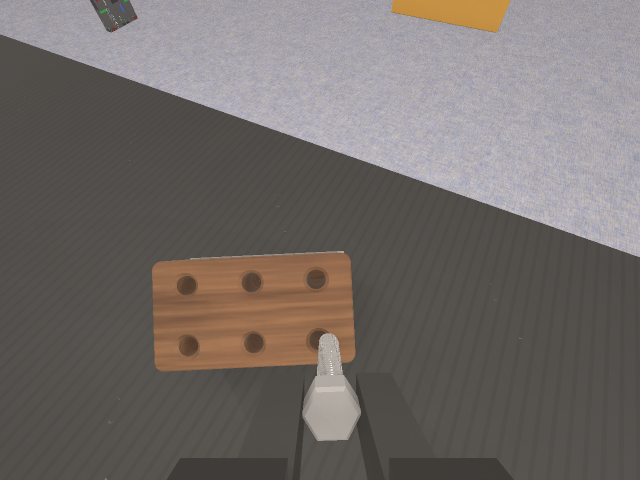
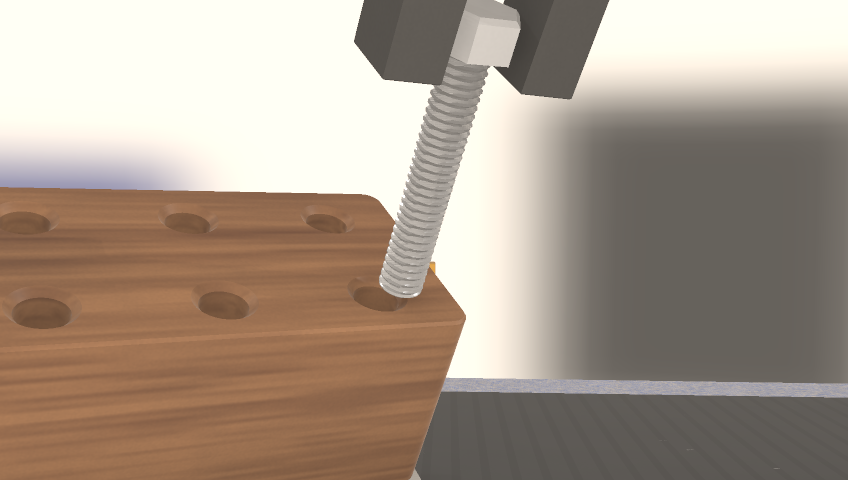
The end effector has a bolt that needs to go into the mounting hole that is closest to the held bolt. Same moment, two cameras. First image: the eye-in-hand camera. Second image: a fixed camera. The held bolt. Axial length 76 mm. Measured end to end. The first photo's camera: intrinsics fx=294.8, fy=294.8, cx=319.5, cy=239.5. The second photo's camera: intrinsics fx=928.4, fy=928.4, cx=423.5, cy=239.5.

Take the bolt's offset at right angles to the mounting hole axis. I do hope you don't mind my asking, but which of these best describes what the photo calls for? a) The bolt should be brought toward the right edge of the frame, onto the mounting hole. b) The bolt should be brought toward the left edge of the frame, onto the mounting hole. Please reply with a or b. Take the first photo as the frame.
b
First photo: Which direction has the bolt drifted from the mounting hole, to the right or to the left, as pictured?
It has drifted to the right.
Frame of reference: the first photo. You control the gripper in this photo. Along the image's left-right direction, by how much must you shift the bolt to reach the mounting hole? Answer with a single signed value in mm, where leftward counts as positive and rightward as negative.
+5.8 mm
